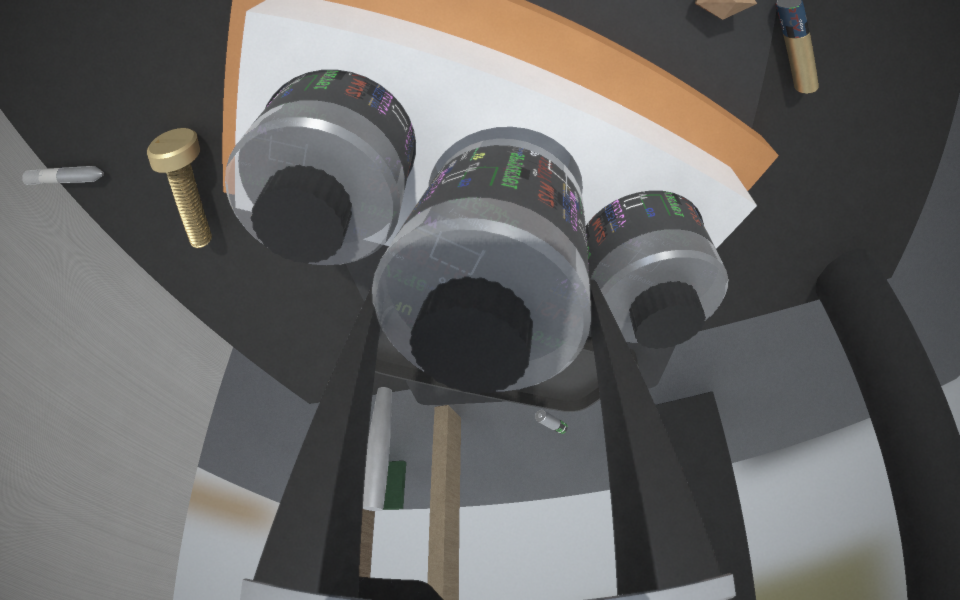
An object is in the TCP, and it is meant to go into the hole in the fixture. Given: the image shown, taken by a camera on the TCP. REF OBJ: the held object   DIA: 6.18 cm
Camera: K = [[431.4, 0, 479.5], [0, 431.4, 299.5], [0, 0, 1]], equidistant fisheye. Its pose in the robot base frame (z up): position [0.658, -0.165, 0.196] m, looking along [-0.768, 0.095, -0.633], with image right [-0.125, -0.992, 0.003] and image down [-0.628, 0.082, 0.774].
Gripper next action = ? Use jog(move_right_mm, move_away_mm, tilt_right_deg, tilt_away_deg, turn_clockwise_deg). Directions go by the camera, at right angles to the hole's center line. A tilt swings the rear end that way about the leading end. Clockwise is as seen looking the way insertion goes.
jog(0.3, -1.0, 9, 13, 0)
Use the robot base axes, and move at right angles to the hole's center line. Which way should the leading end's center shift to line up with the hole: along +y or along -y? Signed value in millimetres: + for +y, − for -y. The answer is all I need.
-0.3
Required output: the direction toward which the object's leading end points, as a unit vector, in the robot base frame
[-0.22, -0.15, -0.96]
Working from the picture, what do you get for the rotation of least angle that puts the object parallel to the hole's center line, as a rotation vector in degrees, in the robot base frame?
[8, -13, 0]
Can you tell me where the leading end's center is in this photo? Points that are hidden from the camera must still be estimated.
(506, 210)
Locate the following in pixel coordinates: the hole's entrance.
(505, 195)
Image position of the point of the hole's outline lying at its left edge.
(429, 201)
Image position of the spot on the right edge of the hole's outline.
(582, 190)
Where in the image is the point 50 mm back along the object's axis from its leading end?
(486, 284)
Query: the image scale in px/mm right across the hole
2.4
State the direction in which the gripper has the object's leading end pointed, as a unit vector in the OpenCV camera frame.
[0.17, -0.62, 0.77]
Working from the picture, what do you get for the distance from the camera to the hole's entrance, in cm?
18.0 cm
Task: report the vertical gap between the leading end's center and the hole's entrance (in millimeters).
9.2 mm
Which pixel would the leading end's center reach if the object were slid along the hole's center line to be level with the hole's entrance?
(505, 197)
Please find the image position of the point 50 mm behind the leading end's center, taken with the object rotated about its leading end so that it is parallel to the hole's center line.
(513, 309)
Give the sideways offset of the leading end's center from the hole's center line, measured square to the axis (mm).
1.0 mm
